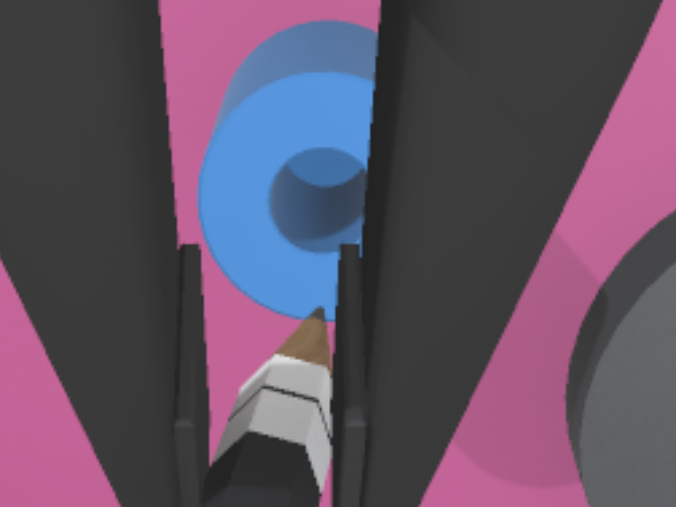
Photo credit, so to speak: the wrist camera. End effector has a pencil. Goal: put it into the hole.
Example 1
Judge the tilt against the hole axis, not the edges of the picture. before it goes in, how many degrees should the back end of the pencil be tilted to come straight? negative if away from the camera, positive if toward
+3°

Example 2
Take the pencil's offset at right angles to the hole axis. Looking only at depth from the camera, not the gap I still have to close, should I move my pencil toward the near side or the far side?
Toward the near side.

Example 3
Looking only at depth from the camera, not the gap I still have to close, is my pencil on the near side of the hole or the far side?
It's on the far side.

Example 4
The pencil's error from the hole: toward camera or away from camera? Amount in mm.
Away from camera, 6.7 mm.

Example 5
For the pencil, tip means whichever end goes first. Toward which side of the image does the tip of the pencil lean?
Right
